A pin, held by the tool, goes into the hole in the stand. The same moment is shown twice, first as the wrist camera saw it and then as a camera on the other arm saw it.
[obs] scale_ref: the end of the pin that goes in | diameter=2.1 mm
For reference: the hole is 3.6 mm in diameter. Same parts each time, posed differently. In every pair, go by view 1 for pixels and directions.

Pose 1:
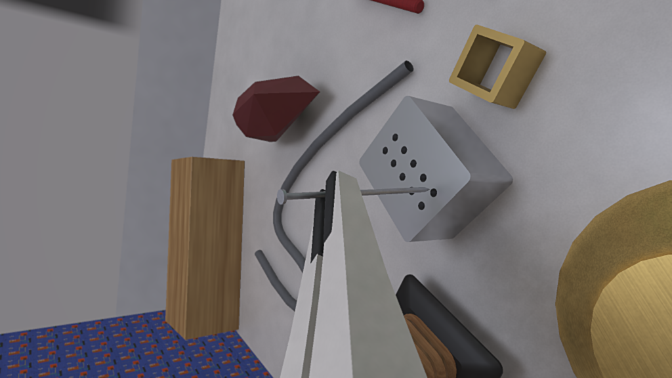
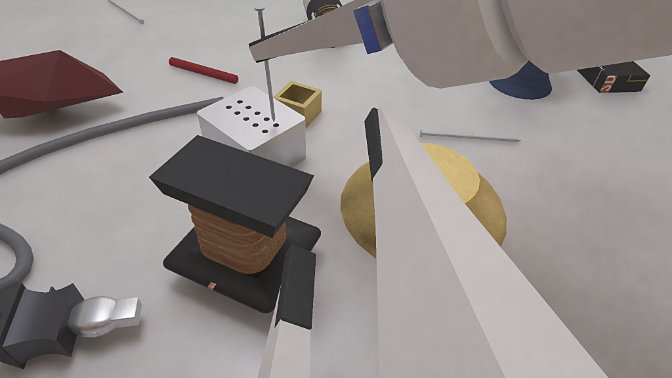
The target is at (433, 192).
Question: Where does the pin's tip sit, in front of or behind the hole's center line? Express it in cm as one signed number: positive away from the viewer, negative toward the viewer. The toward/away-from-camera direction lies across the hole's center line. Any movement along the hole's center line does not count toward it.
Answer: 0.11
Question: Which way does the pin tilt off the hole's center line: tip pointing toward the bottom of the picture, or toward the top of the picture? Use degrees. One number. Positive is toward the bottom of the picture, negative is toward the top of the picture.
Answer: -4
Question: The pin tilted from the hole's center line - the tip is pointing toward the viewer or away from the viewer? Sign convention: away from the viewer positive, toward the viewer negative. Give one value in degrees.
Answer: -2
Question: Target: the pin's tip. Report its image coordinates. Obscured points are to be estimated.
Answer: (429, 189)

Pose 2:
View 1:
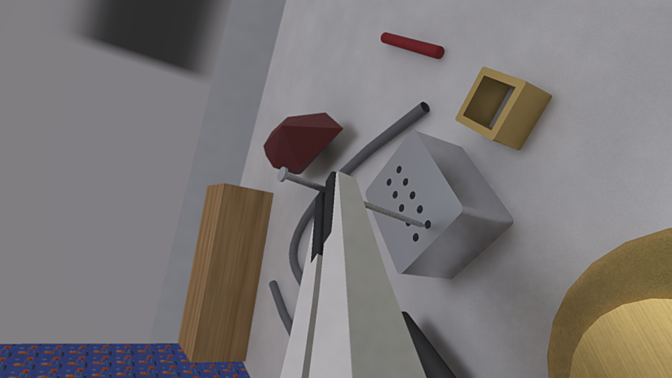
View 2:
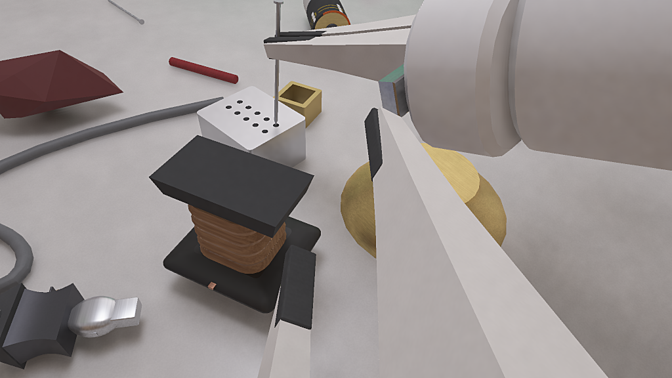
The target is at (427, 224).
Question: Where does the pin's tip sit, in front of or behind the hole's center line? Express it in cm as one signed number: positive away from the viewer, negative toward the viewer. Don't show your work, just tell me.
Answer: -0.01
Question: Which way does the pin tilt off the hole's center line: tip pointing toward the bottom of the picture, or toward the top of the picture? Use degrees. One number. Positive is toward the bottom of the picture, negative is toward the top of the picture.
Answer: 6
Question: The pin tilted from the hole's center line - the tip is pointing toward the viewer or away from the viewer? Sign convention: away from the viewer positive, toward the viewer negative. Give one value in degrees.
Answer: 4
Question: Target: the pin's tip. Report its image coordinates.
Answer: (425, 226)

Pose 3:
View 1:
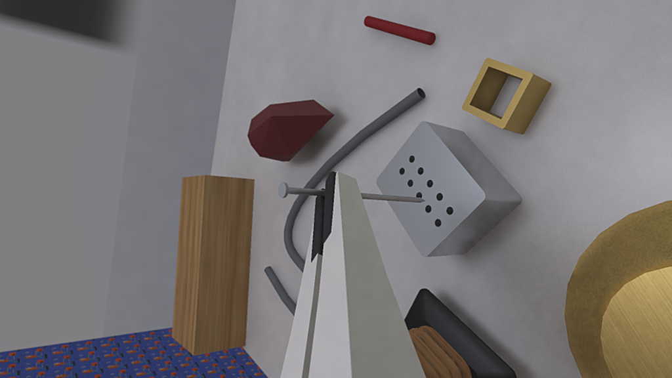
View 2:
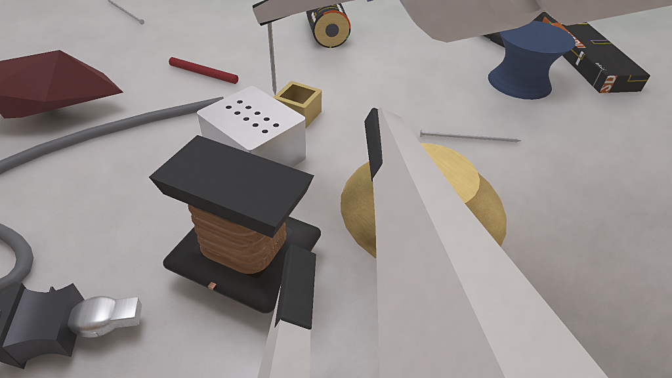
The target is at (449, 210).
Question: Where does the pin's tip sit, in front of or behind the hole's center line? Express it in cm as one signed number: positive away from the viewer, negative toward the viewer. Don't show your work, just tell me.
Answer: -0.04
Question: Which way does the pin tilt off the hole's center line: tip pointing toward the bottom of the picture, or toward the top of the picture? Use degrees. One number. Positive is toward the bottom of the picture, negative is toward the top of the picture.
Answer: 0
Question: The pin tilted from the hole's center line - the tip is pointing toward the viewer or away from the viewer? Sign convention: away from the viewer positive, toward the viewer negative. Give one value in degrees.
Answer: 0
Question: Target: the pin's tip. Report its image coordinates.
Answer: (425, 200)

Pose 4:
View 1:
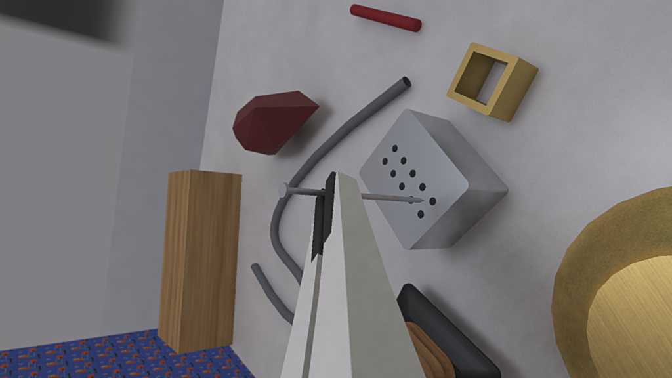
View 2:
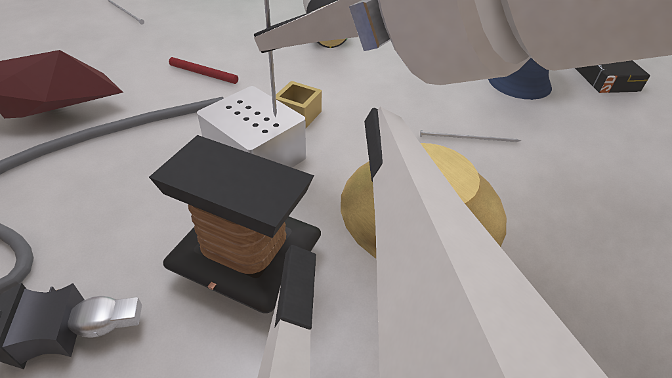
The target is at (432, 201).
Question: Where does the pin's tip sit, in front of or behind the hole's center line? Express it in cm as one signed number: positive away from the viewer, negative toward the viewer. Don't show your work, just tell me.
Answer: 0.00
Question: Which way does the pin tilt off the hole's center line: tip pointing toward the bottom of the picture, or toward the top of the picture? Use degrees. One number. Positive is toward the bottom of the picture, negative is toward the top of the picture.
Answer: 0
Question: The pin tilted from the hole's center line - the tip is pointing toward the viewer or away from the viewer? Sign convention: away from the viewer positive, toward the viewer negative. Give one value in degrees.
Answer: 0
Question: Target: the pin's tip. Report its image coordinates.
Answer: (424, 200)

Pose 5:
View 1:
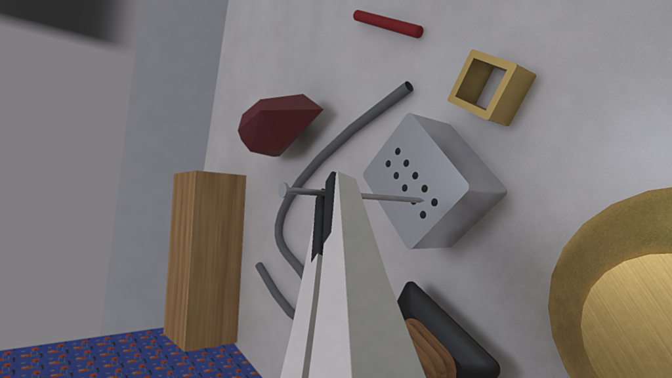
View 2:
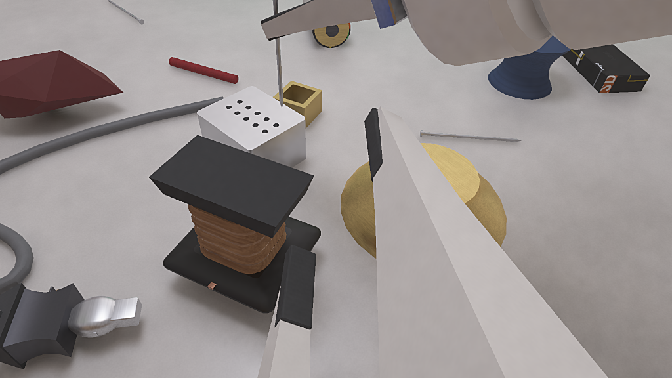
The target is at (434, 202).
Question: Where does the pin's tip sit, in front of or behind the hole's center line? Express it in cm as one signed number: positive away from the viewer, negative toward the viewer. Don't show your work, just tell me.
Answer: -0.39
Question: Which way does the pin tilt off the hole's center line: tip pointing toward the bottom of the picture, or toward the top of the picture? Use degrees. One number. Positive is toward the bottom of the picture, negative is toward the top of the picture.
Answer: 0
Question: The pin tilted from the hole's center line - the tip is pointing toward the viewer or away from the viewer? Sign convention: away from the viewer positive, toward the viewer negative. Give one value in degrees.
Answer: 0
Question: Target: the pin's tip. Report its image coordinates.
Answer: (424, 200)
